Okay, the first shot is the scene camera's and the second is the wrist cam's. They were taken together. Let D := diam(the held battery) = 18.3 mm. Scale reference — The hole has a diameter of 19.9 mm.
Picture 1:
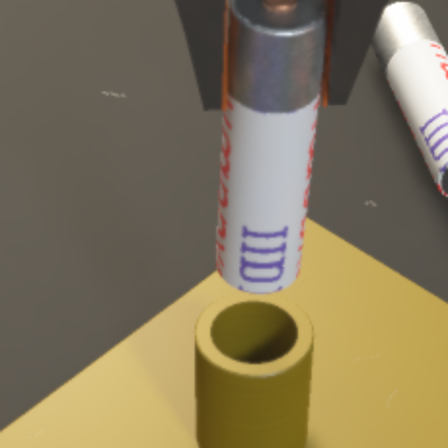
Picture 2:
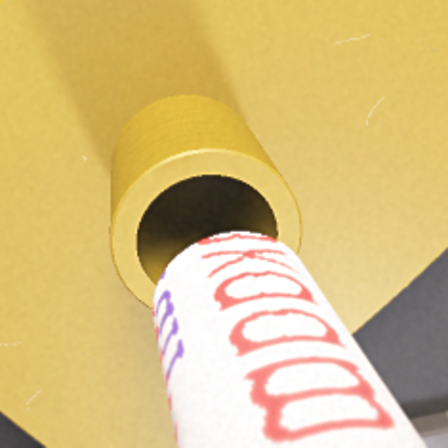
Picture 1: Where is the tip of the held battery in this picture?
[257, 265]

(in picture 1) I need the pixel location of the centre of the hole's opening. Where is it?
[254, 332]

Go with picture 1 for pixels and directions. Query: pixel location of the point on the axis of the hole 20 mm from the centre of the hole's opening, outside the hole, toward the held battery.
[256, 266]

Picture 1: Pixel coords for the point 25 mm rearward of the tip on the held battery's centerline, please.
[265, 174]

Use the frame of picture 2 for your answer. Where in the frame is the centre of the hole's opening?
[207, 240]

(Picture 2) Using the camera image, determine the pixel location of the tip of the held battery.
[231, 302]

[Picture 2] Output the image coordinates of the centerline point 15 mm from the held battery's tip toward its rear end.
[259, 370]

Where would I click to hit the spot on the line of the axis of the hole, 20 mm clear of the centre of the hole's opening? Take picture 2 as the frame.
[227, 307]

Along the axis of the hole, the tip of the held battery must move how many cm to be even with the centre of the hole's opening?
1.98 cm

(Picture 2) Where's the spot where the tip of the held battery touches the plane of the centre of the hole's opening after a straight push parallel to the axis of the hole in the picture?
[211, 237]

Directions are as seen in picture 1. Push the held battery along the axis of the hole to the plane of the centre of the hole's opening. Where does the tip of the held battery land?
[256, 330]

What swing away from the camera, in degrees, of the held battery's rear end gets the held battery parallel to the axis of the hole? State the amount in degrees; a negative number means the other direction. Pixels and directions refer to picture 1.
0

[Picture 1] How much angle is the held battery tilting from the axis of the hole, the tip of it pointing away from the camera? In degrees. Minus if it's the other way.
0

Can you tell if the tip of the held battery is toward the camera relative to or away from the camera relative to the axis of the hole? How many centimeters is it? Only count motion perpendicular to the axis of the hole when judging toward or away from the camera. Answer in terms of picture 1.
0.06 cm away

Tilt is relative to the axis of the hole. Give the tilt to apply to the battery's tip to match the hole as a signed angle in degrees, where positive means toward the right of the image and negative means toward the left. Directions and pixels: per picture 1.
+2°

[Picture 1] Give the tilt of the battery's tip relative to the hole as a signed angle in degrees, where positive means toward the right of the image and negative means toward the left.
-2°

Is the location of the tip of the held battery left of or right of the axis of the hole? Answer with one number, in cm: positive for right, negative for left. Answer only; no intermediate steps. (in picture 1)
0.04

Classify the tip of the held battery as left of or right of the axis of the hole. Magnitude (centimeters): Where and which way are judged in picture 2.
0.06 cm right

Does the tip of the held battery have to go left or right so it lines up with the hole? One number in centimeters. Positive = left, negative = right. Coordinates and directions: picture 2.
0.06
